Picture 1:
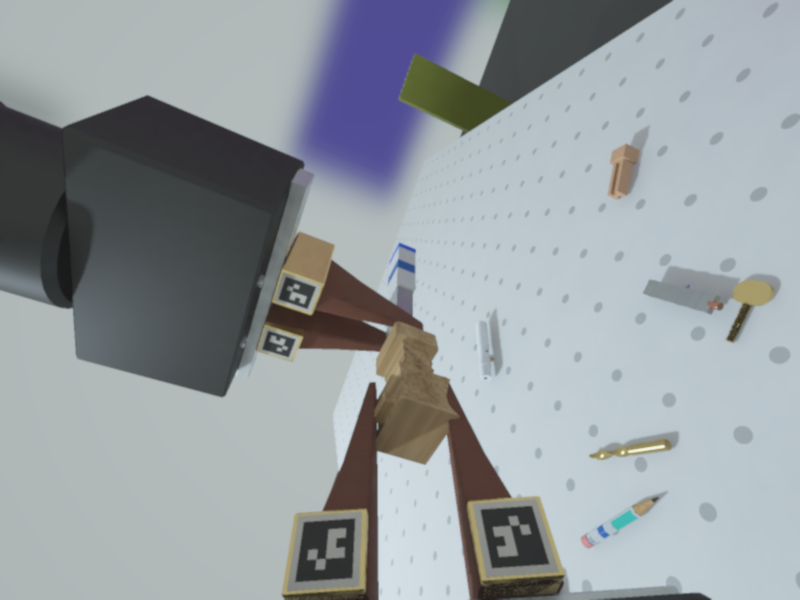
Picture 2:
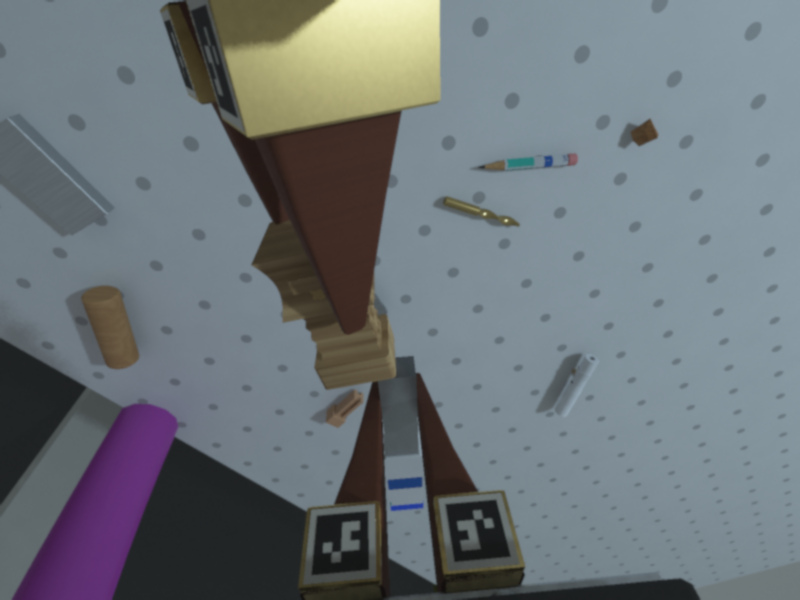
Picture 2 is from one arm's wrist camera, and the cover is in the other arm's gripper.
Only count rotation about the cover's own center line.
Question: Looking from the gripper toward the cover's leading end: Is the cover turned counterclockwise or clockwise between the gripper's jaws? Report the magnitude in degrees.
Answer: Clockwise, 29 degrees
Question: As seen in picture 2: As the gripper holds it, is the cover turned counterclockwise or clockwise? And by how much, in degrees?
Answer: Clockwise, 29 degrees
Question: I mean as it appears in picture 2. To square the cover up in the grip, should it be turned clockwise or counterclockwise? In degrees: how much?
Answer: Counterclockwise, 29 degrees
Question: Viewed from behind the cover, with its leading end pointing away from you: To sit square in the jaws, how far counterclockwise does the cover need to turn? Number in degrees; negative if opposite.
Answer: +29
